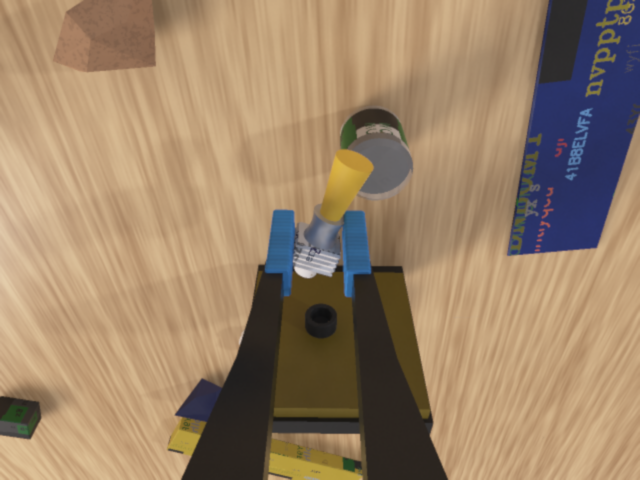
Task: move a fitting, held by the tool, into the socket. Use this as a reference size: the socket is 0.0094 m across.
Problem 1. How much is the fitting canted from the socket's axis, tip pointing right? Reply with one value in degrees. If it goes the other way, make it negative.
-19

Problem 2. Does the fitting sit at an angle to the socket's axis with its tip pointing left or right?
left

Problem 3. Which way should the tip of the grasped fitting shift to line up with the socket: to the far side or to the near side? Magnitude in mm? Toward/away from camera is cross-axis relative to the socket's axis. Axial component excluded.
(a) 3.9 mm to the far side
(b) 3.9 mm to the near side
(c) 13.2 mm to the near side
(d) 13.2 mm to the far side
a

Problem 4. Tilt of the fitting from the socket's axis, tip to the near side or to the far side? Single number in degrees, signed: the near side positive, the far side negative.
1

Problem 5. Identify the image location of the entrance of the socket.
x=321, y=314

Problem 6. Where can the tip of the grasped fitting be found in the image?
x=305, y=269

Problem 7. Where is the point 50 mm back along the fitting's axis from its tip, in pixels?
x=354, y=161

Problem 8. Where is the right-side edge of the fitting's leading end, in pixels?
x=315, y=272

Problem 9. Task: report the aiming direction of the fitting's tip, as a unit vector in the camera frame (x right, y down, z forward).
[-0.34, 0.75, 0.57]

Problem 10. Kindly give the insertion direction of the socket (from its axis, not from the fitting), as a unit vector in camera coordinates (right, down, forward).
[-0.01, 0.78, 0.62]

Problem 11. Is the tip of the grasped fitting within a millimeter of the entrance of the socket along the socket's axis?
no

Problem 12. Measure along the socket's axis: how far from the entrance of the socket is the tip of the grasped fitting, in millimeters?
29.8 mm

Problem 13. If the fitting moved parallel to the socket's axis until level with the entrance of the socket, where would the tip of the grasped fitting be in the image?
x=305, y=321

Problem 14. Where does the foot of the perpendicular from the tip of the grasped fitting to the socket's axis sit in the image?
x=322, y=263

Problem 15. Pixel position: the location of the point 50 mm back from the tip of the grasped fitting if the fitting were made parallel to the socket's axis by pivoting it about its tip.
x=303, y=154

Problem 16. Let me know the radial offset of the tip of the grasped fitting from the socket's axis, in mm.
7.7 mm
